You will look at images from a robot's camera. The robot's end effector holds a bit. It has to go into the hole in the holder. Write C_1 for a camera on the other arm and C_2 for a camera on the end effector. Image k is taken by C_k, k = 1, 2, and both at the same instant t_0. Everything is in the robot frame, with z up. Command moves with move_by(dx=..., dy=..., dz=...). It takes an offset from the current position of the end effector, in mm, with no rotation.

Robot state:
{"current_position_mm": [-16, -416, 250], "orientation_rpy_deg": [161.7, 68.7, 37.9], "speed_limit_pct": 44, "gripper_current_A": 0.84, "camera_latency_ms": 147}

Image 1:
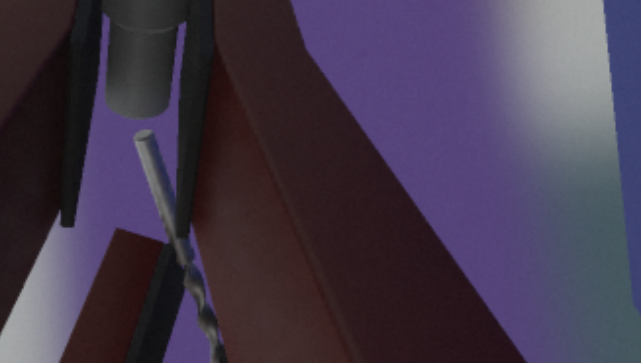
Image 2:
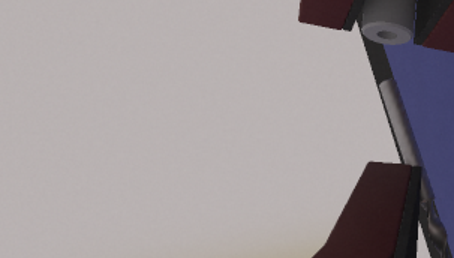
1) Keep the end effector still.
move_by(dx=0, dy=0, dz=0)
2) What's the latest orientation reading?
[161.7, 68.7, 37.9]
